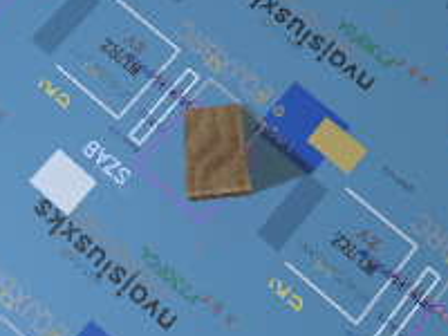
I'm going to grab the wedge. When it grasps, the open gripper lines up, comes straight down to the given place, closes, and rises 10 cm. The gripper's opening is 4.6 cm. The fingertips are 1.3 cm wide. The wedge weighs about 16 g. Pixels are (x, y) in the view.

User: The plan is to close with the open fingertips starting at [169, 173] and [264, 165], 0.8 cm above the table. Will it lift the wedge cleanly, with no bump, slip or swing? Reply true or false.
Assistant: true
